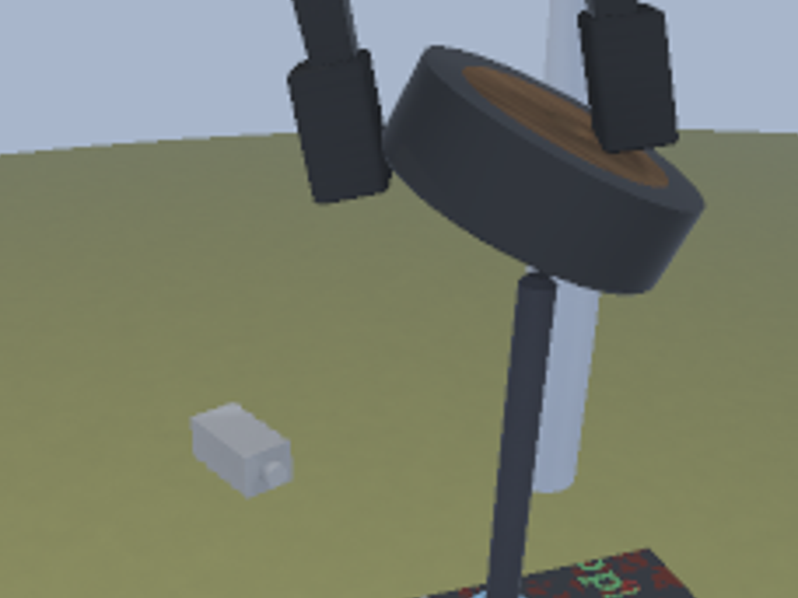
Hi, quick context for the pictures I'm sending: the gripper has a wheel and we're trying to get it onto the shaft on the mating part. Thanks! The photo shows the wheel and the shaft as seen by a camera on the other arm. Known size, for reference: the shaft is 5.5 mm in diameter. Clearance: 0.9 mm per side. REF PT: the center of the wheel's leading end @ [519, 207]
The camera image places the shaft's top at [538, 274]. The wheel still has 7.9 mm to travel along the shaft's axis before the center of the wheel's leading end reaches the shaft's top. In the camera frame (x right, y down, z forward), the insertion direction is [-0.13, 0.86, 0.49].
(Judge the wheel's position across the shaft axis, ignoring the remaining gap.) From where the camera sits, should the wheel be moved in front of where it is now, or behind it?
in front
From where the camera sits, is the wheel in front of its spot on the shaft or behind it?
behind
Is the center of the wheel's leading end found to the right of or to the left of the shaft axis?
Left
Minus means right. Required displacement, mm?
-3.7 mm
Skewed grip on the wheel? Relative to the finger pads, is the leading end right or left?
Left
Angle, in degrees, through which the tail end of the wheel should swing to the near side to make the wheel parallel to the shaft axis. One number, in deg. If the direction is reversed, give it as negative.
0.1
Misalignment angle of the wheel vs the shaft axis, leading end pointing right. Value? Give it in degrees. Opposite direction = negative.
-22.2
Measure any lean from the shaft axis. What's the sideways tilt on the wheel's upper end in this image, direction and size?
Right, 22.2°
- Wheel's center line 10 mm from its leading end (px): [554, 145]
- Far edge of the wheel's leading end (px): [525, 168]
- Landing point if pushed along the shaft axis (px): [513, 261]
